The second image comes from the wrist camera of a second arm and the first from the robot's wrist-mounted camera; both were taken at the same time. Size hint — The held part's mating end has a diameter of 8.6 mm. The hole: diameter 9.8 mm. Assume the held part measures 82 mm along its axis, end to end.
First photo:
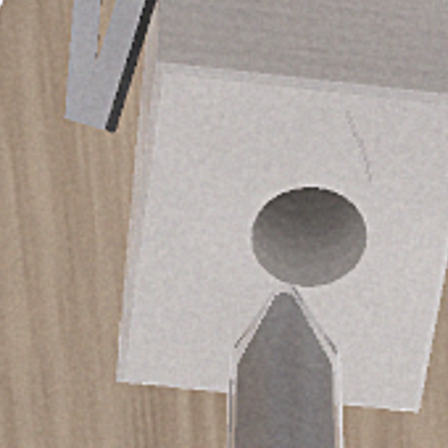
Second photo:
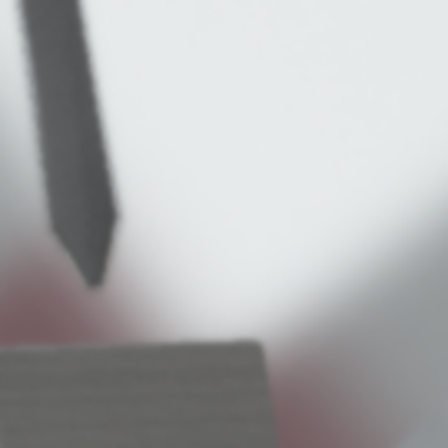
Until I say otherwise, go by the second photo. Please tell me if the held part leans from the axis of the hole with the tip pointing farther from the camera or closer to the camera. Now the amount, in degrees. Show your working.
Tip at [95, 289]
30 mm back along its center line: [59, 66]
If it were straight, that would be at [67, 43]
The difference has a component of 19.3 px farther from the camera
At about 4.49 px/mm, that's 19.3 / 4.49 = 4.3 mm
Its rear end leans asin(4.3 / 30) = 8° that way, so its tip points closer to the camera
Answer: 8 degrees closer
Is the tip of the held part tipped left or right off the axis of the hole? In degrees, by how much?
2 degrees right
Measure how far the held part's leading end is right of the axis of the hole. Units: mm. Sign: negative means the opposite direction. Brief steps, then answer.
Tip at [95, 289], hole at [81, 383]
Gap along the axis ≈ 10.3 mm
Pushed straight in, it lands at [105, 380]
Its miss has a component of 24.6 px right
Scale that way ≈ 9.47 px/mm
Offset = 24.6 / 9.47 = 2.6 mm
Answer: 2.6
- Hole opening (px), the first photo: [309, 237]
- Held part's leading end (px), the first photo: [284, 294]
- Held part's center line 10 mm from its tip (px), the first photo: [284, 386]
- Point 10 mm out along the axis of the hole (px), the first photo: [312, 306]
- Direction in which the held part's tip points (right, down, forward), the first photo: [0.00, -0.49, 0.87]
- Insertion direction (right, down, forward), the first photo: [-0.02, -0.36, 0.93]
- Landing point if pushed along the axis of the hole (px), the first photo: [282, 223]
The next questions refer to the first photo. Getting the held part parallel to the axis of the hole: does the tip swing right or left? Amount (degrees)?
1 degree left
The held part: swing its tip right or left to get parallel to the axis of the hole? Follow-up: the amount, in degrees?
1 degree left
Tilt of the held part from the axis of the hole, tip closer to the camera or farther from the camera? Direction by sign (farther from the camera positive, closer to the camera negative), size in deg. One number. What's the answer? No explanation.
-8
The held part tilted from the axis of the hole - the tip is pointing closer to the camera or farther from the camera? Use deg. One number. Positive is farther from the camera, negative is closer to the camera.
-8
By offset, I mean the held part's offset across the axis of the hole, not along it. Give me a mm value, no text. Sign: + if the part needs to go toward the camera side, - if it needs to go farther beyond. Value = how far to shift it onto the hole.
-1.5
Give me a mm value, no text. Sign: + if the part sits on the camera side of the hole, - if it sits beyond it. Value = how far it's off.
1.5
